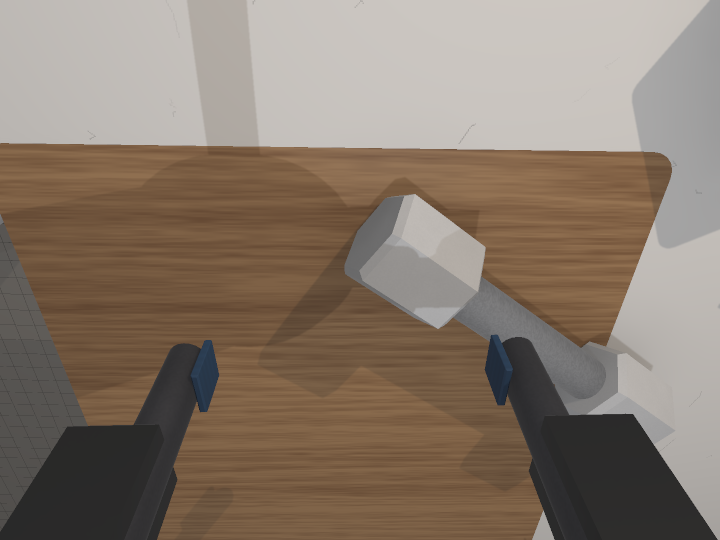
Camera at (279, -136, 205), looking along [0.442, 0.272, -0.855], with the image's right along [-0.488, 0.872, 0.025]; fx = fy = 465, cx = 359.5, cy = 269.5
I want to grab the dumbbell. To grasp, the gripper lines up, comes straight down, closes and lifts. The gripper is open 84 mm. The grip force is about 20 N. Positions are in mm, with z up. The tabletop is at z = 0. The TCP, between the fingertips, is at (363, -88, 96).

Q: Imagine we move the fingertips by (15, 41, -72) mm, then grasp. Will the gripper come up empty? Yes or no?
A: Yes

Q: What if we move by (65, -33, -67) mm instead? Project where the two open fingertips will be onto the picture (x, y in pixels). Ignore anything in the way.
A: (135, 328) and (312, 325)

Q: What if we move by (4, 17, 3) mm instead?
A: (261, 391) and (524, 385)
